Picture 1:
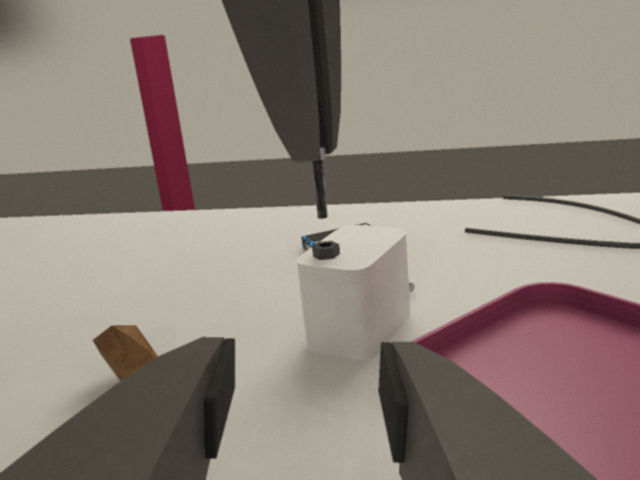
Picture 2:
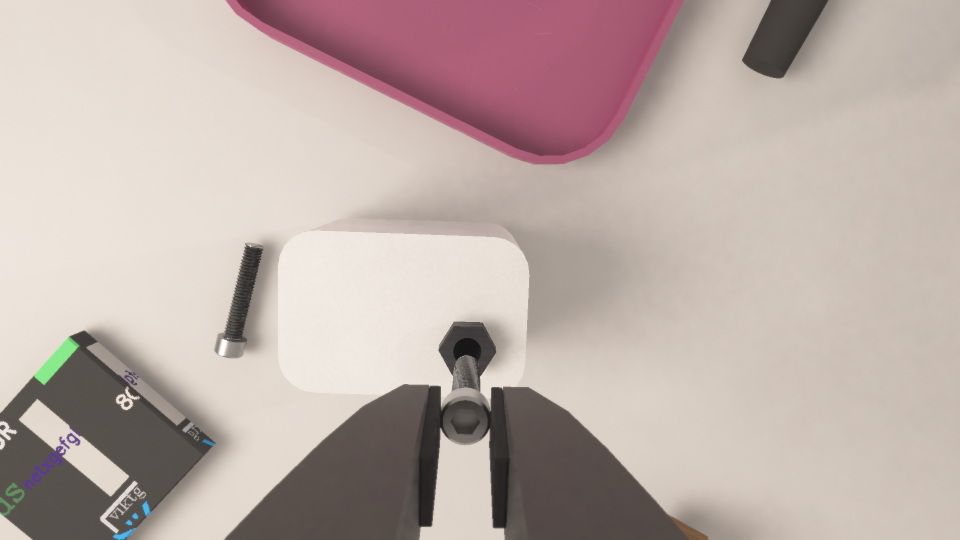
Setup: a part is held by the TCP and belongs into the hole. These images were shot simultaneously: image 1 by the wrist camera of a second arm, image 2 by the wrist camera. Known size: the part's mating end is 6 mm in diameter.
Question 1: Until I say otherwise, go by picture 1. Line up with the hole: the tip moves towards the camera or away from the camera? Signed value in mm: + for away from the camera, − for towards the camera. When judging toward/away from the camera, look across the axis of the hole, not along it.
0.0

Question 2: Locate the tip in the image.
(322, 217)

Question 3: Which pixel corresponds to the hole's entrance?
(325, 244)

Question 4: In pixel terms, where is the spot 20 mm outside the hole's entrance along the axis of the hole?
(321, 208)

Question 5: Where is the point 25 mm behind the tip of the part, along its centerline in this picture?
(318, 170)

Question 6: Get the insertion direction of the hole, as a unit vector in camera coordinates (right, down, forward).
[0.10, 0.94, 0.33]

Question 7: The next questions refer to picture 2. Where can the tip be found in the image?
(466, 367)

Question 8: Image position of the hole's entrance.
(467, 351)

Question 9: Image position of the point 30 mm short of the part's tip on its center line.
(465, 409)

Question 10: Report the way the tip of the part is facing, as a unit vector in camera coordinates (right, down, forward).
[-0.01, -0.13, 0.99]

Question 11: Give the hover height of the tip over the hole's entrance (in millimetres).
15.0 mm

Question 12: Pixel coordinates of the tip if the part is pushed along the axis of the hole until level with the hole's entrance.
(467, 351)

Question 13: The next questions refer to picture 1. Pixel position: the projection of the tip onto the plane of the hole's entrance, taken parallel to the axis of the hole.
(325, 244)
